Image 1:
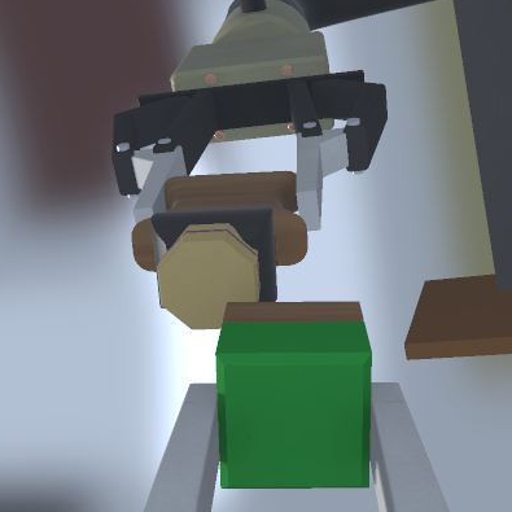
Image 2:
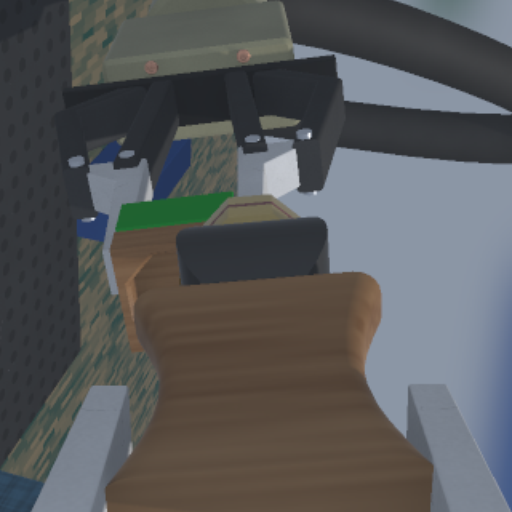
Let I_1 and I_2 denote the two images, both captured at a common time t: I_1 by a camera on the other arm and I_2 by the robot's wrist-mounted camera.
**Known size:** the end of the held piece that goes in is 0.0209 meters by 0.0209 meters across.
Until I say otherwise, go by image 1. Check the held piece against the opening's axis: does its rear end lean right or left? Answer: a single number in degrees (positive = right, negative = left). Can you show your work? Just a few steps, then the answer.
Tip at [207, 286]
50 mm back along its center line: [226, 217]
If it were straight, that would be at [228, 220]
The difference has a component of 1.9 px left
At about 3.58 px/mm, that's 1.9 / 3.58 = 0.5 mm
Its rear end leans asin(0.5 / 50) = 1° that way, so its tip points right
=> -1
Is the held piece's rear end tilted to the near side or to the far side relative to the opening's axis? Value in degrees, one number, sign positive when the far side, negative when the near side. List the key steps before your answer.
Tip at [207, 286]
50 mm back along its center line: [226, 217]
If it were straight, that would be at [228, 220]
The difference has a component of 2.4 px to the near side
At about 3.43 px/mm, that's 2.4 / 3.43 = 0.7 mm
Its rear end leans asin(0.7 / 50) = 1° that way, so its tip points to the far side
=> -1
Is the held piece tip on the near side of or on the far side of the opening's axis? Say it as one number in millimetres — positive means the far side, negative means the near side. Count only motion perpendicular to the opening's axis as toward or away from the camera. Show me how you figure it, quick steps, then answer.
Image 1: tip at [207, 286], opening at [293, 362]
Image 2: tip at [253, 238], opening at [180, 296]
Let g be the gap along the axis, d the offset away from image 1's camera, and s the offset to the right in image 1
s ≈ -19.9 mm
In image 1 it looks 15.7 mm out along the axis: 0.46 g - 0.88 d - 0.13 s = 15.7
In image 2 it looks -13.1 mm out along the axis: 0.54 g + 0.78 d + 0.32 s = -13.1
Solving: g = 5.2 mm, d = -12.2 mm
=> -12.2
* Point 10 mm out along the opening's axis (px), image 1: [293, 340]
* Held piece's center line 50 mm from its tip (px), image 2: [262, 390]
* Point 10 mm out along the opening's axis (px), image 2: [177, 321]
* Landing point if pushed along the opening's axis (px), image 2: [252, 227]
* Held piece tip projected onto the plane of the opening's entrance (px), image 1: [204, 295]
